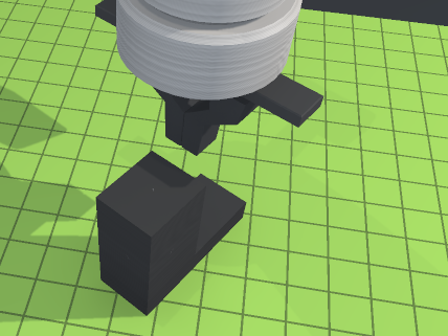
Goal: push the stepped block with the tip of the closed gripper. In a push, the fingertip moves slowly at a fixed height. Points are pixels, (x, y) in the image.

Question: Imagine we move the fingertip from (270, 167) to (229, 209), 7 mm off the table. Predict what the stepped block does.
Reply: It slides along with almost no turn.
